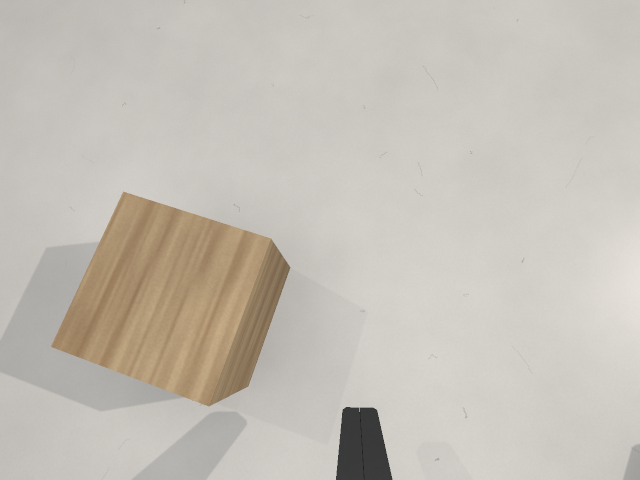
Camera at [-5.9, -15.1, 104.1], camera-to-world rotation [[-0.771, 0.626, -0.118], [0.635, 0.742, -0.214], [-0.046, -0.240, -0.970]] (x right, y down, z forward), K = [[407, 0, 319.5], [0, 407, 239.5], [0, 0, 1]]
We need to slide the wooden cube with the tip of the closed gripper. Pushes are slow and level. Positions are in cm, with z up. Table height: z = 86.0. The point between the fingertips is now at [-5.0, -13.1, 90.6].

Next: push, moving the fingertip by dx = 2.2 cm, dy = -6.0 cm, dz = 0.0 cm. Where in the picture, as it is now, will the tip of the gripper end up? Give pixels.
[192, 307]

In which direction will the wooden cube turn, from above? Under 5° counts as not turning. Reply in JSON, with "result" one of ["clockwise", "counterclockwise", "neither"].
{"result": "neither"}

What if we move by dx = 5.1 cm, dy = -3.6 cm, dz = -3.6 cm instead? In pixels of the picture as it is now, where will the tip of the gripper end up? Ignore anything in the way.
[197, 409]

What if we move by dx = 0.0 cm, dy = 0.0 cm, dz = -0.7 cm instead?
[358, 409]
